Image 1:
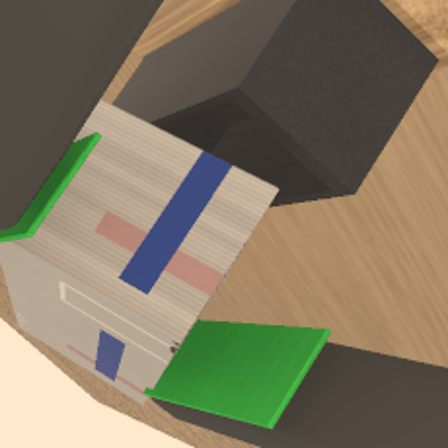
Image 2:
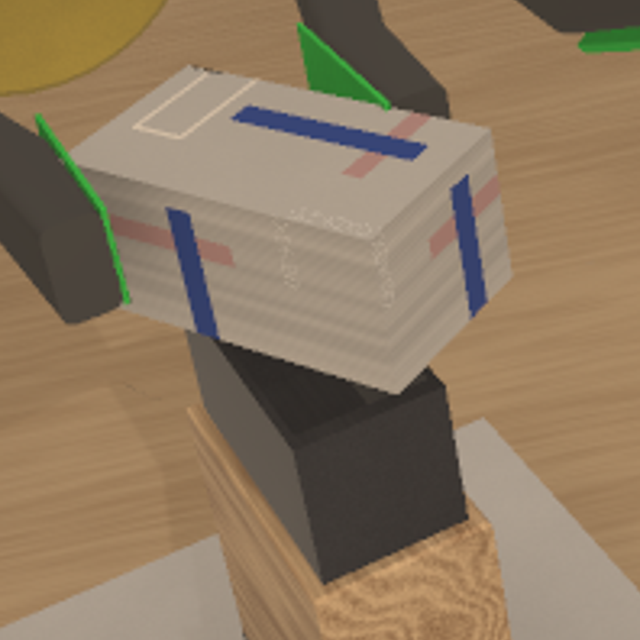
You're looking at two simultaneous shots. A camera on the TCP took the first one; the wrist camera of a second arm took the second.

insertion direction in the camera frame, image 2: [0.14, 0.86, 0.48]
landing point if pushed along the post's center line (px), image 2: [311, 340]
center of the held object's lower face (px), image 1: [159, 214]
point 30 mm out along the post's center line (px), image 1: [86, 329]
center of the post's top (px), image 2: [301, 332]

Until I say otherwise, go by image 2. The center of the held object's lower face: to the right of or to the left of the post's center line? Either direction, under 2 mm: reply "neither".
neither

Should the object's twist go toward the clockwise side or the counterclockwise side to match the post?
clockwise

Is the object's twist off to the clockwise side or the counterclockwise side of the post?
counterclockwise
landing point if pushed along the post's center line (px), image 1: [186, 173]
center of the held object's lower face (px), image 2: [301, 291]
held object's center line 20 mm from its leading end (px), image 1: [88, 319]
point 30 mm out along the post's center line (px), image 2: [260, 140]

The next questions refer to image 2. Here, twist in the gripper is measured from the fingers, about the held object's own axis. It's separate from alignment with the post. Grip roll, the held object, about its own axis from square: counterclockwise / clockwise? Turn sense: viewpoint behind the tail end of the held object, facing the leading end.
counterclockwise

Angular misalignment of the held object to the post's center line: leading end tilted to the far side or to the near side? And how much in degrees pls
0°
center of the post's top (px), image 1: [193, 169]
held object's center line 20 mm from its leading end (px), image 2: [273, 161]
